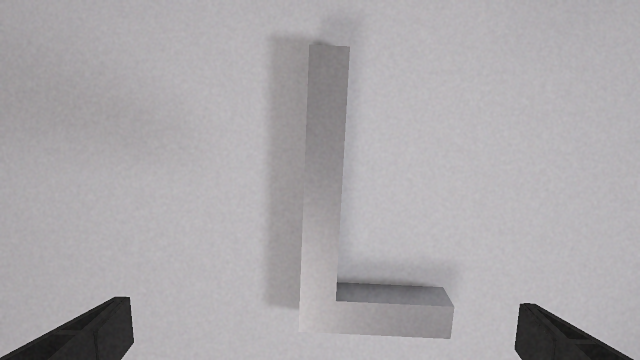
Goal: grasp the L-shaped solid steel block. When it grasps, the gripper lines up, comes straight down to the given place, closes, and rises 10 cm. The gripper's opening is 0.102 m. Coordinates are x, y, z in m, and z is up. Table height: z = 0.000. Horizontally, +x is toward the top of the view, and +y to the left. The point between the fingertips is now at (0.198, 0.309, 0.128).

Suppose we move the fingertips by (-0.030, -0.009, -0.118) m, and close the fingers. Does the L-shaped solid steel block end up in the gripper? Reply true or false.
true

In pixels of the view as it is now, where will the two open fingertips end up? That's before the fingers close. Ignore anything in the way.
(247, 255) and (434, 258)
